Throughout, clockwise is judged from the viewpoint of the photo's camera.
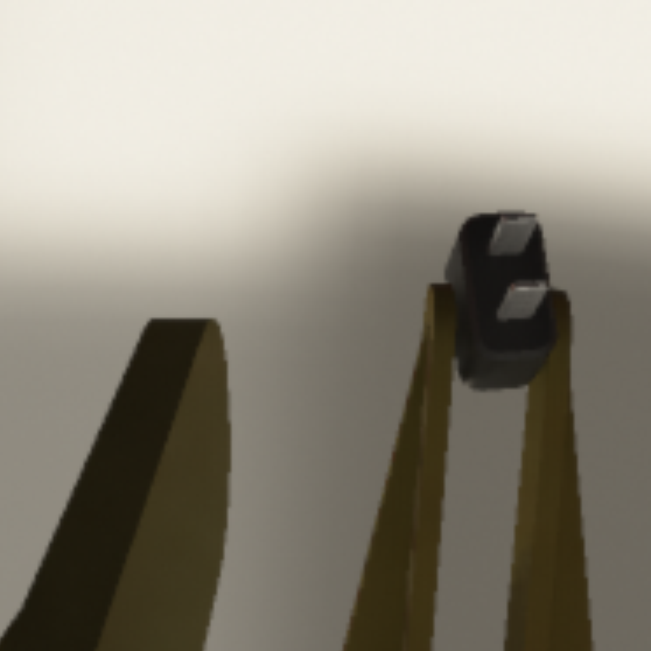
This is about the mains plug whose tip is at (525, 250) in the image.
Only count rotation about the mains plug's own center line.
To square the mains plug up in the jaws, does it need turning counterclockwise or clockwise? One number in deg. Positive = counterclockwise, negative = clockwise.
-8.2

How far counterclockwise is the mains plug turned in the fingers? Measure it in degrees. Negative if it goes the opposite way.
8.2

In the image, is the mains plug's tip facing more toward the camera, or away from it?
toward
